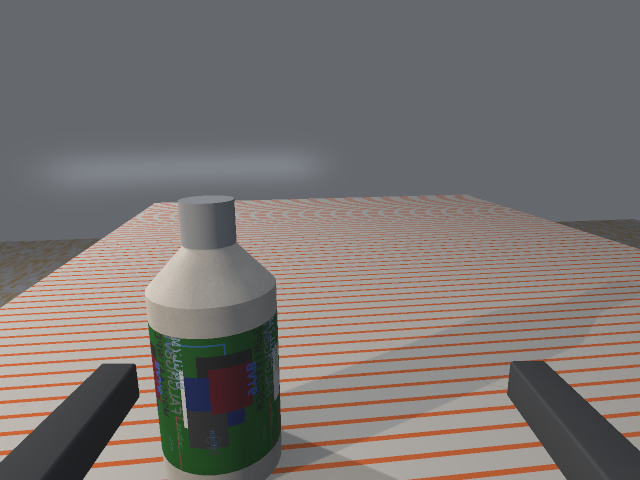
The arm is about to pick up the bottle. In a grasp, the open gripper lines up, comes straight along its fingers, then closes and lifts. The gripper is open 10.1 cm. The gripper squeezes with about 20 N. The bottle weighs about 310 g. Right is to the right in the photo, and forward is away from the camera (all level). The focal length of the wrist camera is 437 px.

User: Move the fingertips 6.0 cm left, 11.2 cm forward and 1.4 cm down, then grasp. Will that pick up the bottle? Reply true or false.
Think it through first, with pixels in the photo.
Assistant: Open fingertips: [112, 287] and [303, 286]
Their height above the table: 10.6 cm
Way in: clear.
The fingers overlap it by 3.0 cm from their tips.
Width at the pads: 6.7 cm
Once gripped, the pads press on it about 10° from head-on.
Weight: about 310 g
Center of mass: [217, 359]
The pads can hold that.
Answer: true

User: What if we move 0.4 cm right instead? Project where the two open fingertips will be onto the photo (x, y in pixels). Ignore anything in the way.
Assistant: [154, 380] and [524, 378]

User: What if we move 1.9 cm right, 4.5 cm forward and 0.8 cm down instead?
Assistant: [238, 332] and [505, 330]
